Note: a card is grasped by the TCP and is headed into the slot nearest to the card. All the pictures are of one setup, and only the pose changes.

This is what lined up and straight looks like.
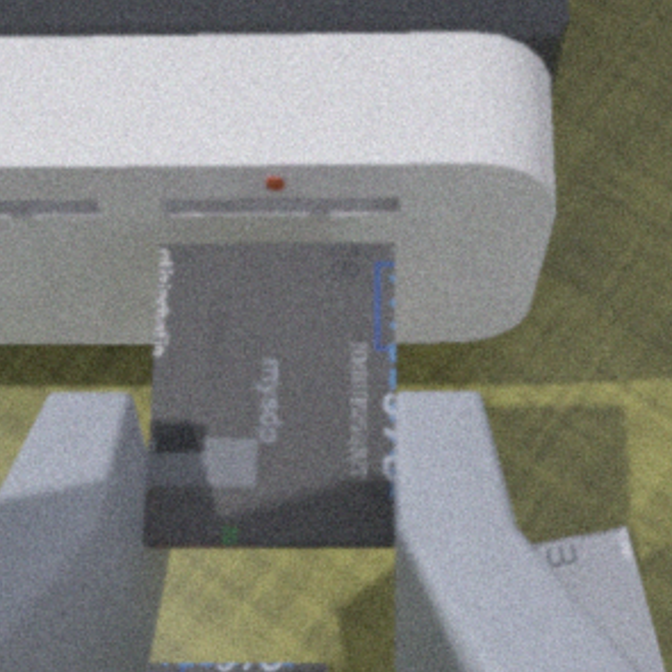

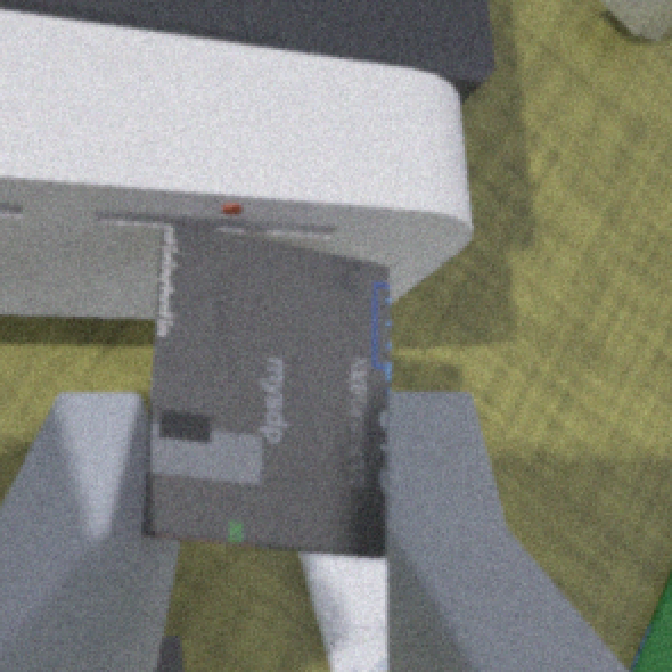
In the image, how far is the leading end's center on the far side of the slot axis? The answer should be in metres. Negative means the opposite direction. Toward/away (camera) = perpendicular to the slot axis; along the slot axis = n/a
0.0015
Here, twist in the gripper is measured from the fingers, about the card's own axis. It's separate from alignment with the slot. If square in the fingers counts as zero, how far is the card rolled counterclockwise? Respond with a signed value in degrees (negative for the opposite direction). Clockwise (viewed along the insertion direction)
-23
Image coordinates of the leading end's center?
(279, 247)
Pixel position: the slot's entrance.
(221, 224)
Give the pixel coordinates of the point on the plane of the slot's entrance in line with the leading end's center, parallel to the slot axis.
(277, 227)
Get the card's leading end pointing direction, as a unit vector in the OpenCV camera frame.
[0.00, -0.97, 0.25]

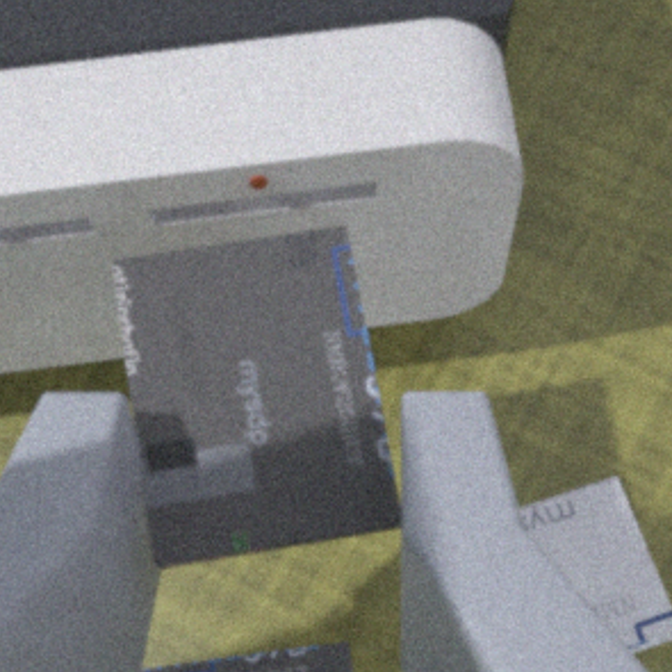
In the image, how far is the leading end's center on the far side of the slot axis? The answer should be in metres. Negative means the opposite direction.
-0.0050
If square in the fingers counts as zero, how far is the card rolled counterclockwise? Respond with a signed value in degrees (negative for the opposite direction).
-3
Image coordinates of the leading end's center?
(231, 246)
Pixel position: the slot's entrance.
(263, 204)
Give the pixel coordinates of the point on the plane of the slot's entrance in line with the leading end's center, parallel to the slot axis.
(224, 179)
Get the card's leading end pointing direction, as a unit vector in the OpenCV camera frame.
[-0.18, -0.96, 0.20]

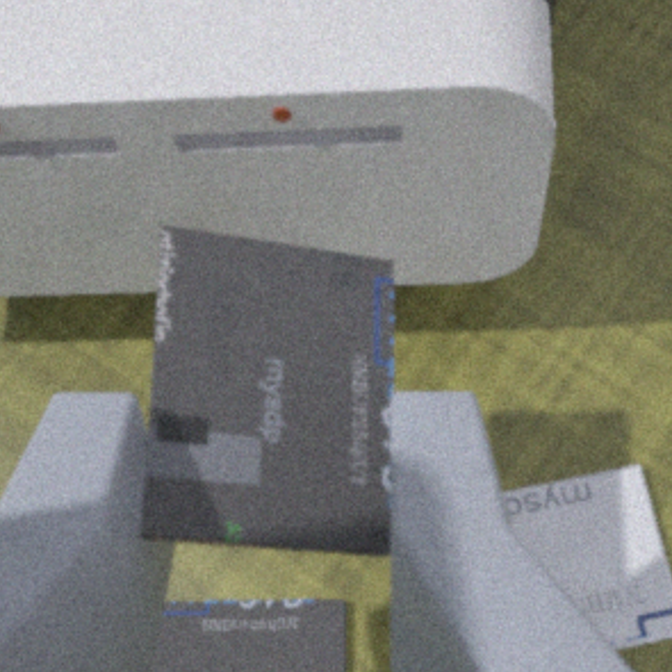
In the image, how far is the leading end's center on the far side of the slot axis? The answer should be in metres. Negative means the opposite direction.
-0.0018
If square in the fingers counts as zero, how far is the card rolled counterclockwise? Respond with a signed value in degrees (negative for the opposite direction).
-17
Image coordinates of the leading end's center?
(279, 247)
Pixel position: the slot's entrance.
(288, 139)
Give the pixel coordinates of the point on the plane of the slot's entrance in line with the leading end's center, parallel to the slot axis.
(283, 128)
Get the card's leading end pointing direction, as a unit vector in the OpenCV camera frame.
[0.01, -0.97, 0.25]

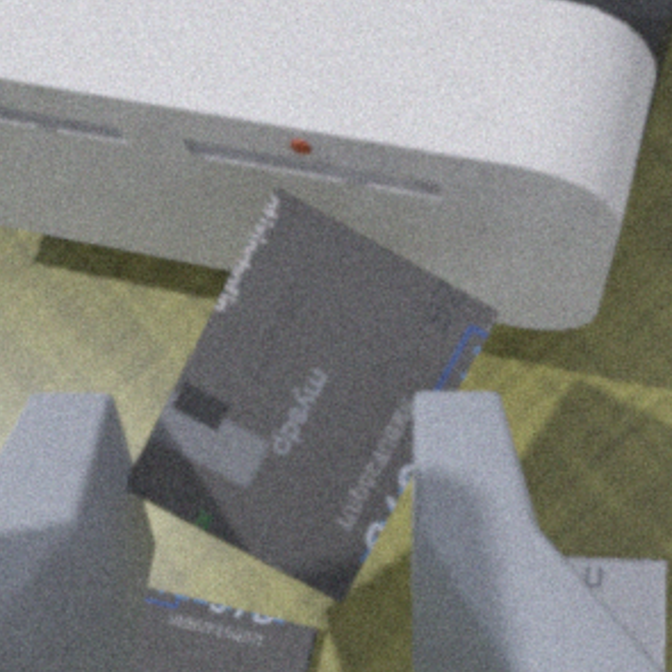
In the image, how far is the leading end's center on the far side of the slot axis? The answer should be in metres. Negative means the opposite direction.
0.0011
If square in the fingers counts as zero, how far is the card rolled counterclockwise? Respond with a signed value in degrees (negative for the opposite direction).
-2
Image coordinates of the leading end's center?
(389, 251)
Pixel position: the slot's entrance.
(310, 169)
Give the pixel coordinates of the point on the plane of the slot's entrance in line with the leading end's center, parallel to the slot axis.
(401, 201)
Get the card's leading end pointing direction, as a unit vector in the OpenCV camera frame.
[0.47, -0.88, -0.09]

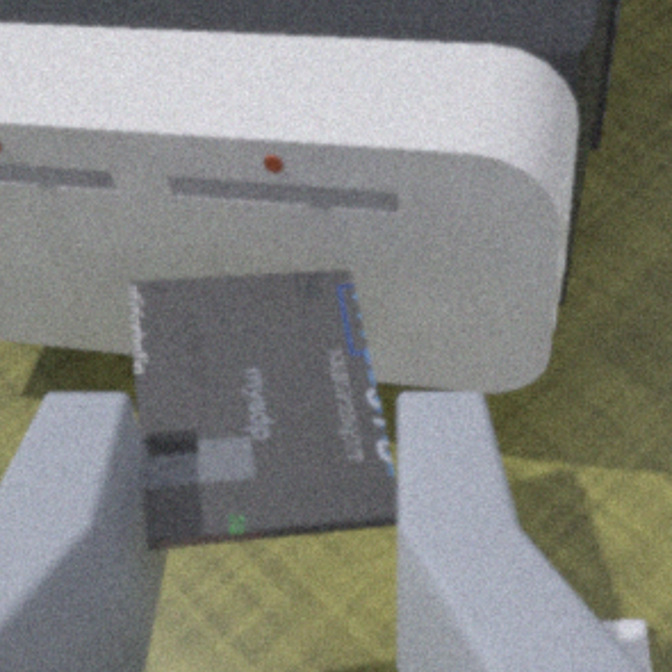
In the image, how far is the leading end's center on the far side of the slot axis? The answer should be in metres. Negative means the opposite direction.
0.0081
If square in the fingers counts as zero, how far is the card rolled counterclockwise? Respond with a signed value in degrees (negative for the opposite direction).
-7
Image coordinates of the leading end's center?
(242, 280)
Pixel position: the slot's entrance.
(282, 195)
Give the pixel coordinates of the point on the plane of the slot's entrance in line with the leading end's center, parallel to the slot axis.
(256, 238)
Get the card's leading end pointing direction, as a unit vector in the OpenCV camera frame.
[-0.17, -0.87, 0.47]

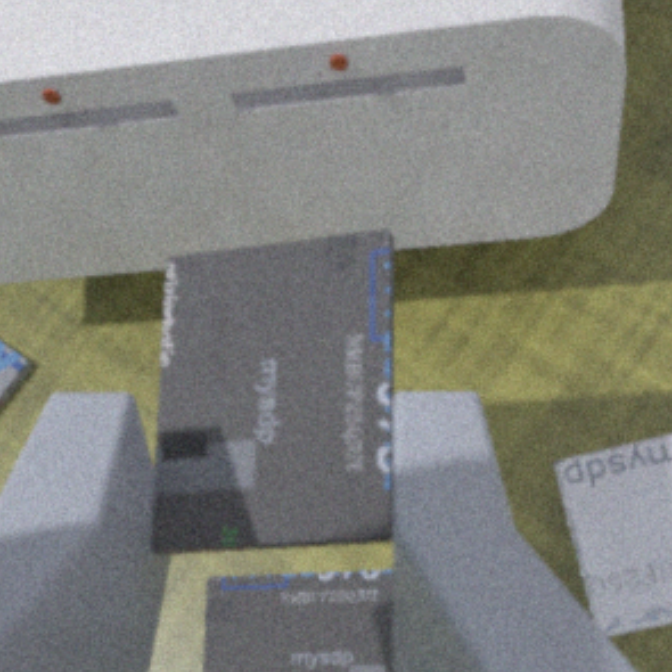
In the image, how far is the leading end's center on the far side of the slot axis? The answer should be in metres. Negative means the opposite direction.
0.0023
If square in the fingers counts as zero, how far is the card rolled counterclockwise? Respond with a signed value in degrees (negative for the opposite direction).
12
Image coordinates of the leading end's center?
(278, 247)
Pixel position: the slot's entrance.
(347, 90)
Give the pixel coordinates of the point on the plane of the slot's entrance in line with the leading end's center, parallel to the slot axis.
(283, 101)
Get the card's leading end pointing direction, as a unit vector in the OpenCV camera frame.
[0.00, -0.97, 0.25]

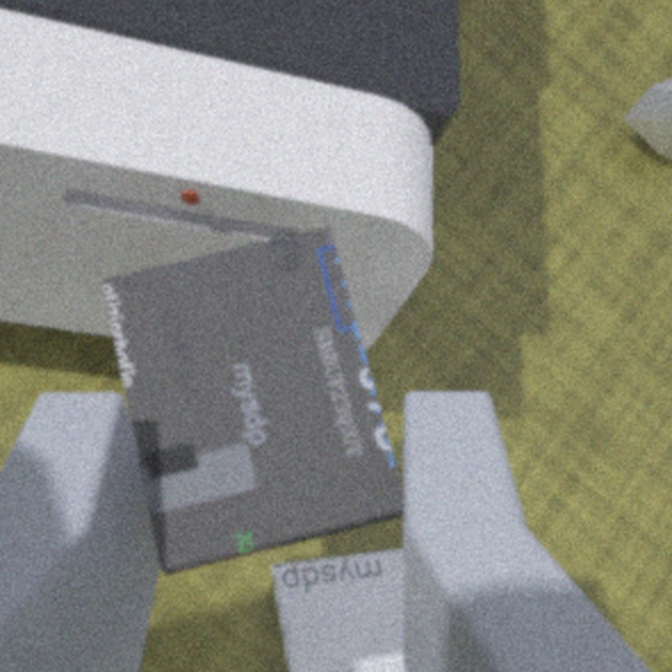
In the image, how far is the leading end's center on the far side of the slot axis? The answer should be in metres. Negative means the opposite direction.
-0.0040
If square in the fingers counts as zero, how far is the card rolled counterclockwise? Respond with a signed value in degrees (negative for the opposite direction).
0
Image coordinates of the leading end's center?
(218, 256)
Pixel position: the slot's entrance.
(184, 217)
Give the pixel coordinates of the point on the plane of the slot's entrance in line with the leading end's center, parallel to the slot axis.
(220, 201)
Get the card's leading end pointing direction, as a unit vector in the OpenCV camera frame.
[-0.25, -0.93, 0.27]
